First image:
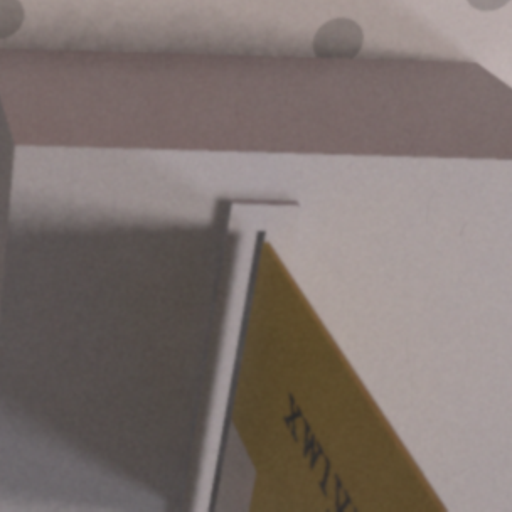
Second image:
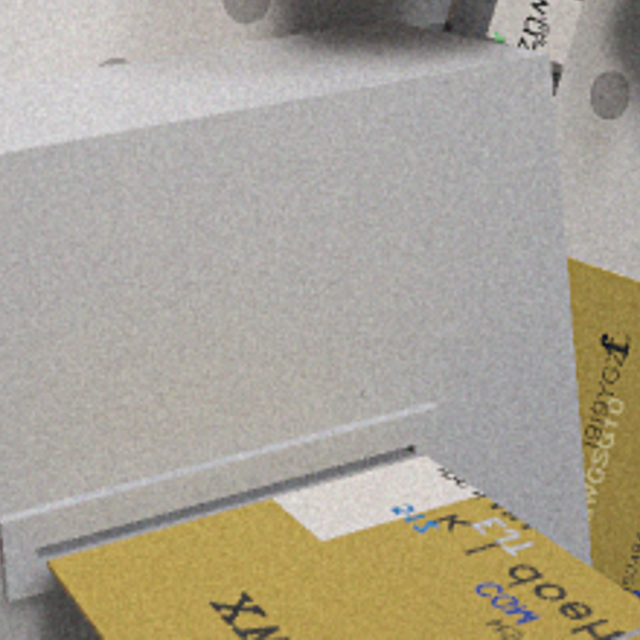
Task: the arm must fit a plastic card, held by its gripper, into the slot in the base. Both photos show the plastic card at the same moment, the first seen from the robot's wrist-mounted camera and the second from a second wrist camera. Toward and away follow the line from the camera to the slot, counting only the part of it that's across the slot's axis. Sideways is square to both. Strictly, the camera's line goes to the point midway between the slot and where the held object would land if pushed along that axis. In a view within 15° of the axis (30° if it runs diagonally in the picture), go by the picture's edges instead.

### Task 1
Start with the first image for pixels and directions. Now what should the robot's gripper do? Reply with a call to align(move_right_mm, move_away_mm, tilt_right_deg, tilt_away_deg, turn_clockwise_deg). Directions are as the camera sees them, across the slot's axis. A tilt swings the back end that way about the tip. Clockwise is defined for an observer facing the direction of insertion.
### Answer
align(0.2, 0.0, 0, 0, 0)
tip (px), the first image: (237, 397)
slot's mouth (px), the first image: (234, 386)
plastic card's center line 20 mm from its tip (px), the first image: (285, 493)
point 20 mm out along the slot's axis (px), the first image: (281, 480)
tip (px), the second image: (244, 508)
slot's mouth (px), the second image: (234, 499)
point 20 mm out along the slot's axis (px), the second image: (321, 579)
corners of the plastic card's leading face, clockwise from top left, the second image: (57, 557), (415, 457), (416, 464), (57, 564)
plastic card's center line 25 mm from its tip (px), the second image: (360, 614)
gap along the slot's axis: 2.2 mm
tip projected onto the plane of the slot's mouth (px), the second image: (235, 500)
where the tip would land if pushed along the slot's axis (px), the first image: (232, 387)
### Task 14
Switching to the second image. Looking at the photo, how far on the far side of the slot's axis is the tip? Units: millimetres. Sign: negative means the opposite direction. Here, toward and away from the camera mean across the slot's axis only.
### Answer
0.2
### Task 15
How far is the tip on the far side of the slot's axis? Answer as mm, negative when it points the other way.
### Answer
0.2
